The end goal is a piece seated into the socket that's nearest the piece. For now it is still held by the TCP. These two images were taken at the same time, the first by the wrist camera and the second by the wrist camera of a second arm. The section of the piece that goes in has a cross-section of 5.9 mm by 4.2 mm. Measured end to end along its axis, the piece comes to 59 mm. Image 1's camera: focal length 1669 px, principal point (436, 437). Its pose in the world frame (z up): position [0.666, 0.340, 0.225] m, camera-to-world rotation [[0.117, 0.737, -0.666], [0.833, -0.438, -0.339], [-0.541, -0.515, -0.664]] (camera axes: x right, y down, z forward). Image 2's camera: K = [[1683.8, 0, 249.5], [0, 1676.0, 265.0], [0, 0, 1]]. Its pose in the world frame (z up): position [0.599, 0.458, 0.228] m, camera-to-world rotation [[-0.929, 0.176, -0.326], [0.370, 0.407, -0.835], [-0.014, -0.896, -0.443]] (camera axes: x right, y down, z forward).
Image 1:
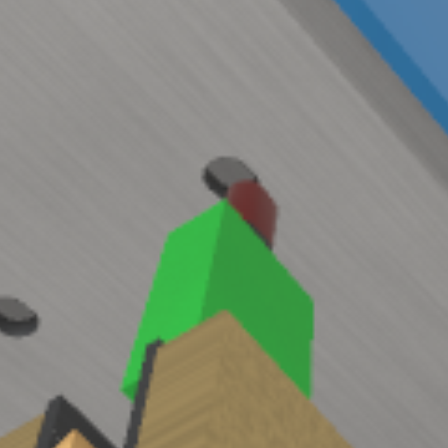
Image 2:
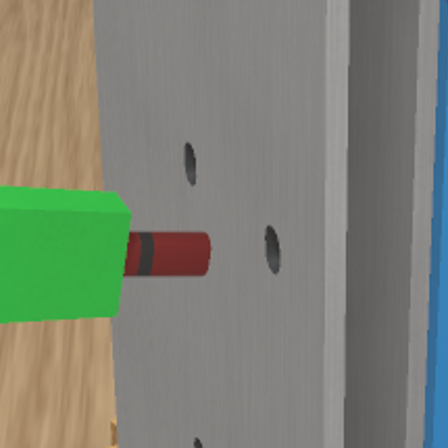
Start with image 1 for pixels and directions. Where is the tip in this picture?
(252, 202)
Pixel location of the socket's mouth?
(231, 180)
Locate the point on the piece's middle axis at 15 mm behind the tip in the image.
(238, 288)
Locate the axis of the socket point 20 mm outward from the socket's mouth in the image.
(238, 308)
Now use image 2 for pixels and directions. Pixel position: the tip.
(204, 254)
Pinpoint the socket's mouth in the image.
(272, 249)
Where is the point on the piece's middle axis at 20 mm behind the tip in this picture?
(49, 254)
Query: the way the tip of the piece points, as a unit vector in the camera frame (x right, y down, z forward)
[0.92, 0.00, 0.38]
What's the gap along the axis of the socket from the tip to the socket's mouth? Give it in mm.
11.4 mm
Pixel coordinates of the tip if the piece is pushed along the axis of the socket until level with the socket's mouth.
(287, 238)
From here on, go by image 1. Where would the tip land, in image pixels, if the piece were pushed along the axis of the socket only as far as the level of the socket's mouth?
(247, 133)
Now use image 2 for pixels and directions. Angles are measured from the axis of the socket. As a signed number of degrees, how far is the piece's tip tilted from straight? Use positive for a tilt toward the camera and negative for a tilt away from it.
-4°
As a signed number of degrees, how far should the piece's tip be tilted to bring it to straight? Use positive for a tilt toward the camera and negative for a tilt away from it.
+4°
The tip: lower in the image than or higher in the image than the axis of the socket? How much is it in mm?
Higher, 1.0 mm
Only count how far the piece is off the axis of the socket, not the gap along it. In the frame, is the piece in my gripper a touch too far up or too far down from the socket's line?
up
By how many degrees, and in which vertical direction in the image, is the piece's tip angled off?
10° down
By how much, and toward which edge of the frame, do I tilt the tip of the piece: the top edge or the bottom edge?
10° toward the top edge
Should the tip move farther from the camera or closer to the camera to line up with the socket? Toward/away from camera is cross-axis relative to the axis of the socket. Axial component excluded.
Farther
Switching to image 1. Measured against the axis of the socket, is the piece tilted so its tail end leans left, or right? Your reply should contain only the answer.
Left
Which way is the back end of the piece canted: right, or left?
It's canted left.
